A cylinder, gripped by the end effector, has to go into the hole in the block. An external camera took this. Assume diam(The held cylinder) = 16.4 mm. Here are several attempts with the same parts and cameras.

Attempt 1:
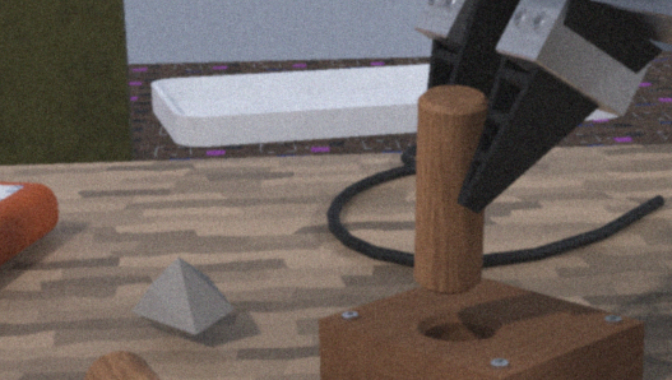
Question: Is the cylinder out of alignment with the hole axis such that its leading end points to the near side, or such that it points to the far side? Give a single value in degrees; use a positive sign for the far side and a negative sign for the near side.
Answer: 10
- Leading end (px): (447, 281)
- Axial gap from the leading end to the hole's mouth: 11.6 mm

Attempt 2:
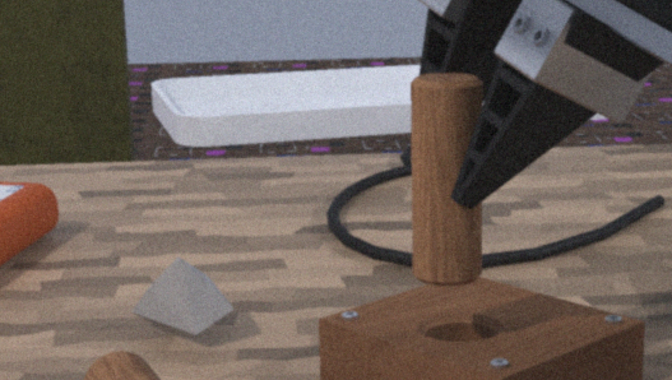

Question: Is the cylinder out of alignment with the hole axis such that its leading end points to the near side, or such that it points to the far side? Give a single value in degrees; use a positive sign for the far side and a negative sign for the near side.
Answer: -1
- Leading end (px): (447, 278)
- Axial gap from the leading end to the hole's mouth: 14.7 mm

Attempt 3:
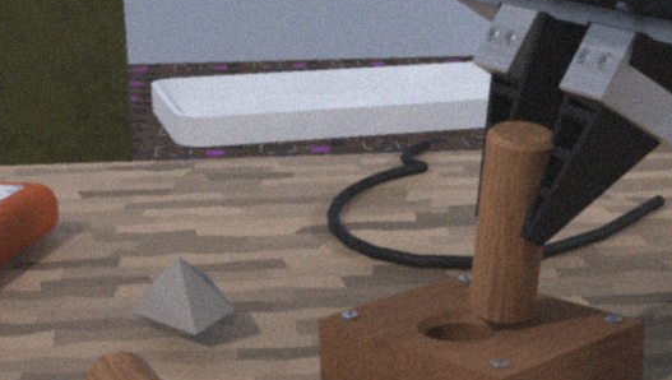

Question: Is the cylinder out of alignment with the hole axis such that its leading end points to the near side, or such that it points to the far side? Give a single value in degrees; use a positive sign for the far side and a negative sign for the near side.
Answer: 10
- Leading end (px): (500, 311)
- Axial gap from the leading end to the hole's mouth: 2.6 mm

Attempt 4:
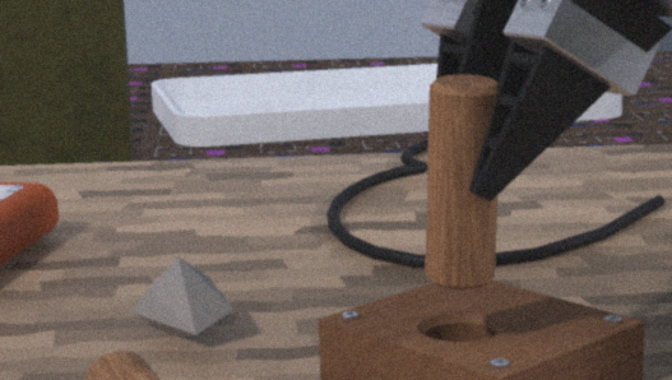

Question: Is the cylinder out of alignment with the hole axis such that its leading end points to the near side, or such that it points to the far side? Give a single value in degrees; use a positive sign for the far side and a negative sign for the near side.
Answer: 4
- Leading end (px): (459, 279)
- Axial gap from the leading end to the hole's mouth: 14.6 mm

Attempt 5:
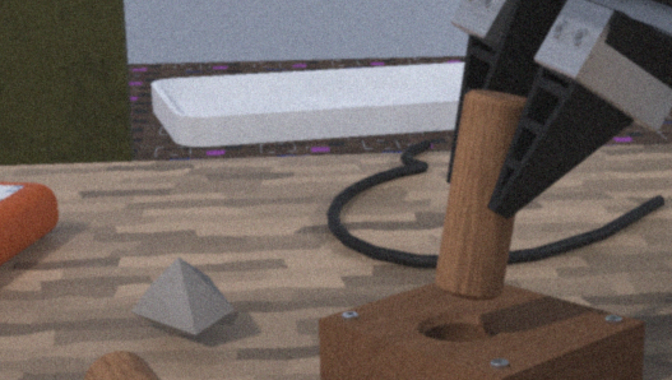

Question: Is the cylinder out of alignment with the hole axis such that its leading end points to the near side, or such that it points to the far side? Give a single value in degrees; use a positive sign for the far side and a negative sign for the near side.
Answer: -4
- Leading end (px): (467, 292)
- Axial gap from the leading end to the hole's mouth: 10.3 mm
